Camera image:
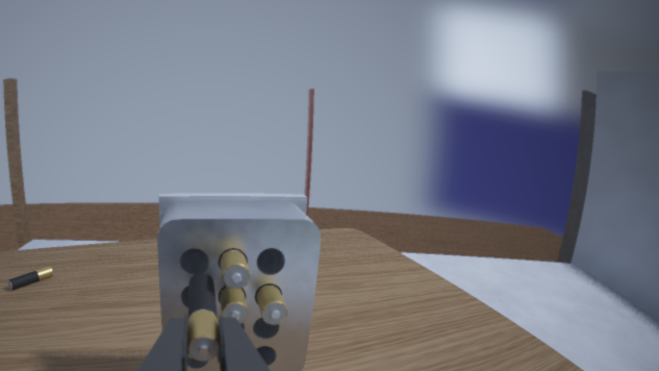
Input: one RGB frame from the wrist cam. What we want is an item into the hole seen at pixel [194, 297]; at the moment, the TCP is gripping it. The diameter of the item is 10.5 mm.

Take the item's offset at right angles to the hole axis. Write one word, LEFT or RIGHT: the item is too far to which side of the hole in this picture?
RIGHT
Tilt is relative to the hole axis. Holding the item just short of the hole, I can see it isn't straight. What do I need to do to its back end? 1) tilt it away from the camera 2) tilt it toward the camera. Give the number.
2
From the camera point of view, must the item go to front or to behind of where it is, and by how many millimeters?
To behind, 6.3 mm
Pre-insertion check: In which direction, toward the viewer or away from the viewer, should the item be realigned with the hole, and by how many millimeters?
Away from the viewer, 6.3 mm
